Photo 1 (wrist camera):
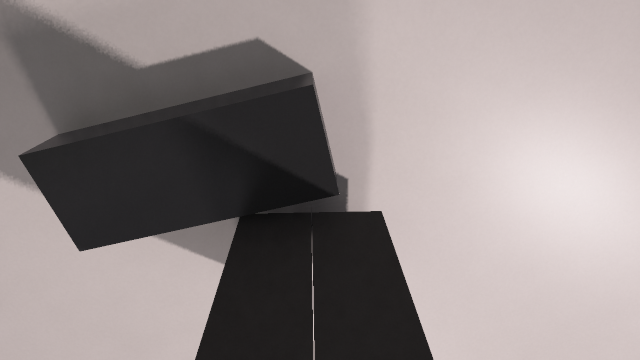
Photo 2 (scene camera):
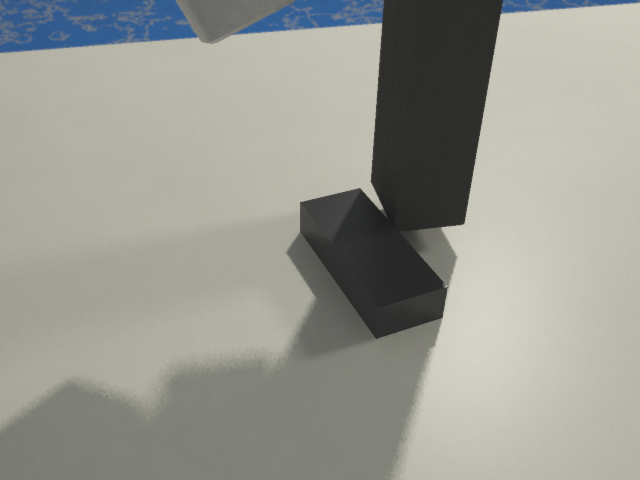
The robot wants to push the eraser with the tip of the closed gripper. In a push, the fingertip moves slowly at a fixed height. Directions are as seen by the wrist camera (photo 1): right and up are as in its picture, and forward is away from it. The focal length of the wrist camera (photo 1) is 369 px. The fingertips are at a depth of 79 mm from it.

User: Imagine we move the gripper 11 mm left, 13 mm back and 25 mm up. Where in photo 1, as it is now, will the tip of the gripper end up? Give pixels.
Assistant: (251, 129)

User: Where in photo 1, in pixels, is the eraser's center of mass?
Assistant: (193, 163)

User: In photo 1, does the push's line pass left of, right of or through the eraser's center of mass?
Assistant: Right of it

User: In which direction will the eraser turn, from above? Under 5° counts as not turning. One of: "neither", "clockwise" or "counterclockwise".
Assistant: counterclockwise

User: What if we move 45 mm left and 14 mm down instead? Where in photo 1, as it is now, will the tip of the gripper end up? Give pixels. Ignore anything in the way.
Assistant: (101, 319)
